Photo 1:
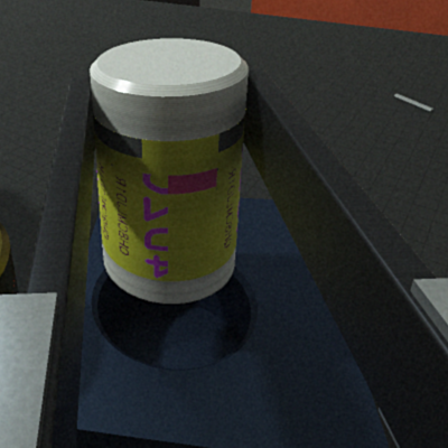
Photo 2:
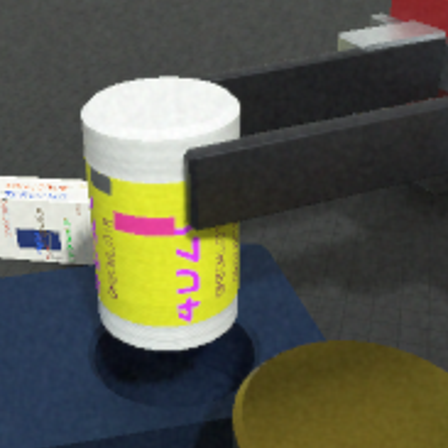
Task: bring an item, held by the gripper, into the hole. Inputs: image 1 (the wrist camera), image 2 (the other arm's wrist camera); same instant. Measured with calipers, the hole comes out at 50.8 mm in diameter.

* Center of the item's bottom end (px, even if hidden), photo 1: (168, 258)
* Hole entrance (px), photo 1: (172, 297)
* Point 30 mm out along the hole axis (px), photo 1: (173, 224)
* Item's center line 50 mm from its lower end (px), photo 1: (167, 119)
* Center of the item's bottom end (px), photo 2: (168, 311)
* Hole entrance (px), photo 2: (173, 346)
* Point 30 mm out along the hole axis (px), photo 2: (170, 267)
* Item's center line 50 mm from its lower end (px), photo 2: (162, 163)
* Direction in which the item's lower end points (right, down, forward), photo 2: [0.06, 0.88, 0.47]
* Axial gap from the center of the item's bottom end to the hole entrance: 15 mm
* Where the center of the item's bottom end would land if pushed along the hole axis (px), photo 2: (170, 350)
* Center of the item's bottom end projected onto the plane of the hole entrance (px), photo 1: (168, 293)
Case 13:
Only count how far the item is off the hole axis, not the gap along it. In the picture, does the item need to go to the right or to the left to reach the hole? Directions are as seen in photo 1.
It needs to go to the right.
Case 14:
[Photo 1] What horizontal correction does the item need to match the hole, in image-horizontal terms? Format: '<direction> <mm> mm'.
right 2 mm
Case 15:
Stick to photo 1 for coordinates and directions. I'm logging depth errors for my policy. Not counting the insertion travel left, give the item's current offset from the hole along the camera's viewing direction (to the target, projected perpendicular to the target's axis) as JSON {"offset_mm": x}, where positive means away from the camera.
{"offset_mm": 2}
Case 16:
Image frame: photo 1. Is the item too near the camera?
No
